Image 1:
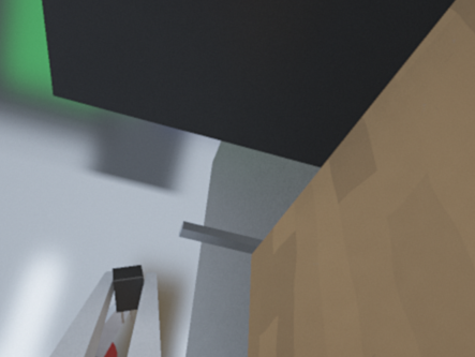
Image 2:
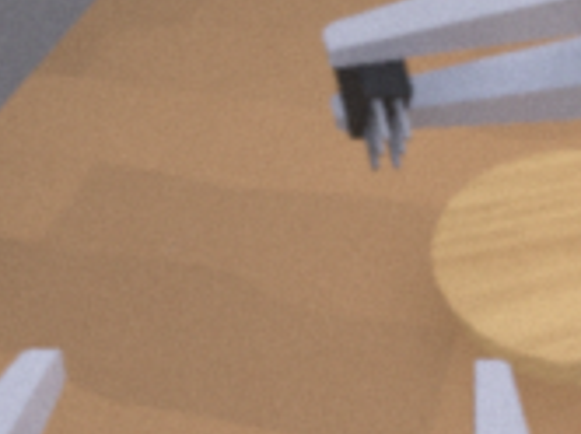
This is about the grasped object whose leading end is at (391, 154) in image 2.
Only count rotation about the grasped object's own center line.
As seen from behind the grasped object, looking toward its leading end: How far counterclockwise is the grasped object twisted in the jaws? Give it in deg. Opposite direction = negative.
14

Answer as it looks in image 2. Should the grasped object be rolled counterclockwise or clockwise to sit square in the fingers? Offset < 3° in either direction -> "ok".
counterclockwise

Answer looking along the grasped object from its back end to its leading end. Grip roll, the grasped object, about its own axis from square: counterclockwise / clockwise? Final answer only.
counterclockwise

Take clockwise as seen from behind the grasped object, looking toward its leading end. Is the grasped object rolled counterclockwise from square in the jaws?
yes
